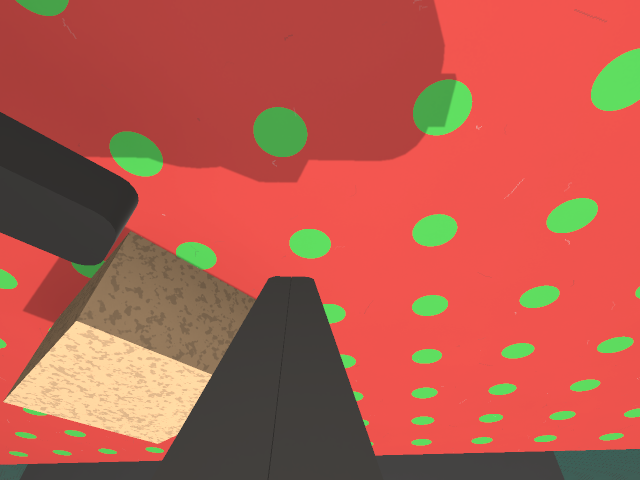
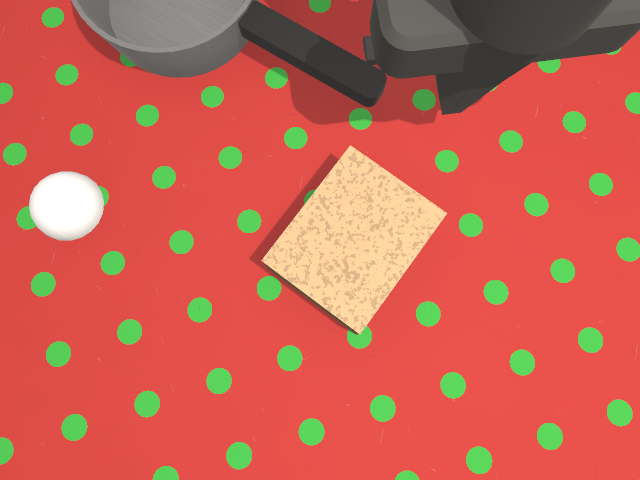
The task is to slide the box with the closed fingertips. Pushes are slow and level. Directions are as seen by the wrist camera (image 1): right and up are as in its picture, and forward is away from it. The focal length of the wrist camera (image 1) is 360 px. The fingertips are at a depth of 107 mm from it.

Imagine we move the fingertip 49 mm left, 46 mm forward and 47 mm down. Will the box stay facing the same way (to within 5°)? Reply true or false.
false
